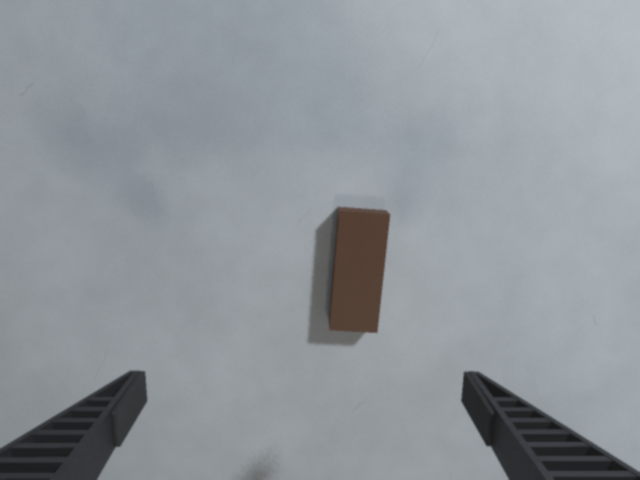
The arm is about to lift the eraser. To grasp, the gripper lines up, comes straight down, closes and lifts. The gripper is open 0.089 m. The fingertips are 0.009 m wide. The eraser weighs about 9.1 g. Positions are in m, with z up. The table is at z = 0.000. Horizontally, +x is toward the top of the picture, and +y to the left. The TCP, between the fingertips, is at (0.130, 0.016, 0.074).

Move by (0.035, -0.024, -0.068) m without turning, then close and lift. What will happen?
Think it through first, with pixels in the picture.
Open fingertips: (256, 219) and (474, 221)
Their height above the table: 0.007 m
Way in: clear.
The fingers overlap it by 0.005 m from their tips.
Width at the pads: 0.020 m
Once gripped, the pads press on it head-on.
Weight: about 9.1 g
Center of mass: (357, 270), 0.022 m horizontally from the middle of where it's gripped
The pads can hold that.
Answer: It's held firmly, and lifts cleanly.

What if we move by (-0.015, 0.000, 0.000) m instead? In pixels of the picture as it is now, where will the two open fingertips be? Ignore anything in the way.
(151, 433) and (458, 433)

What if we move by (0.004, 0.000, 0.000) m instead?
(145, 371) and (462, 372)

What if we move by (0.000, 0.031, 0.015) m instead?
(1, 419) and (360, 419)
